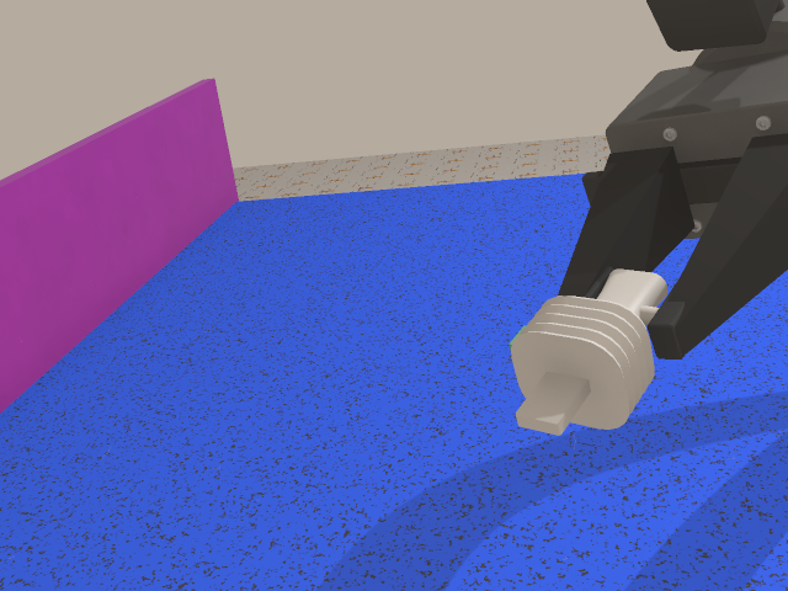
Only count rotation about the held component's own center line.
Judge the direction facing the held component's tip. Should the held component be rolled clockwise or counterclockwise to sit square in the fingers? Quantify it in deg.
Counterclockwise, 8 degrees
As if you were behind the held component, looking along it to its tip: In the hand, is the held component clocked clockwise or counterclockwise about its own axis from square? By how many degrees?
Counterclockwise, 8 degrees
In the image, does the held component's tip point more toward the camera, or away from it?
Toward
